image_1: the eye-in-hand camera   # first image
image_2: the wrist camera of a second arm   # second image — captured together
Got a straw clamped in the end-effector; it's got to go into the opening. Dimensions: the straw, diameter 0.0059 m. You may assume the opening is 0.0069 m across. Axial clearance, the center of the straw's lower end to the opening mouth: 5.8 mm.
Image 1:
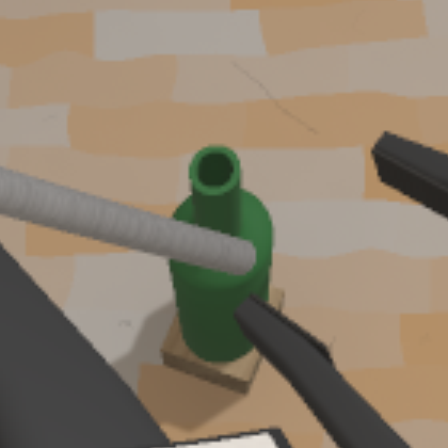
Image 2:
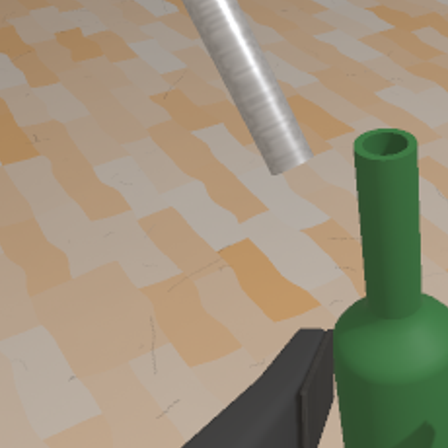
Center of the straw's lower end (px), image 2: [292, 165]
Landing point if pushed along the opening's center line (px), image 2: [298, 202]
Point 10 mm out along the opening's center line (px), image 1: [213, 148]

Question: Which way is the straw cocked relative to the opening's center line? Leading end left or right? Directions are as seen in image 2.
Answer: Right

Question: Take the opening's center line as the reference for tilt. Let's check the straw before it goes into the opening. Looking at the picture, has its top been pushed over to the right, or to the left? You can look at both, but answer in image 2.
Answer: Left
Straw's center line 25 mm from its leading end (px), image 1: [162, 236]
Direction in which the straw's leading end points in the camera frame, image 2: [0.41, 0.87, 0.26]
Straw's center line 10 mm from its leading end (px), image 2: [256, 93]
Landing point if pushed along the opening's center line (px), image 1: [241, 267]

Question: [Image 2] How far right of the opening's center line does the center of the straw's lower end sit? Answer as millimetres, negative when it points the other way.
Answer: -13

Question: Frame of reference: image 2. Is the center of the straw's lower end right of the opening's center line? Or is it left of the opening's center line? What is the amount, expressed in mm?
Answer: 13 mm left
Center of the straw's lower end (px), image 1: [241, 257]
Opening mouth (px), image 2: [385, 143]

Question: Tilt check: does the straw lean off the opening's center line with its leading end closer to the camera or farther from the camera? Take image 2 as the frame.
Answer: Closer

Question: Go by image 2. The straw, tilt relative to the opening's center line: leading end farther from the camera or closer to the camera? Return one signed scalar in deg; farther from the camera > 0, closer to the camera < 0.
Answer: -22
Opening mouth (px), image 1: [214, 169]
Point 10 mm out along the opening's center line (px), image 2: [381, 81]

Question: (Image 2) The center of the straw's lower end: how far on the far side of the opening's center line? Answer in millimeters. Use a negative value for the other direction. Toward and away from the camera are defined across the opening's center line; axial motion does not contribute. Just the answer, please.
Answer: -14

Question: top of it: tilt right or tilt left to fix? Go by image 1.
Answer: right
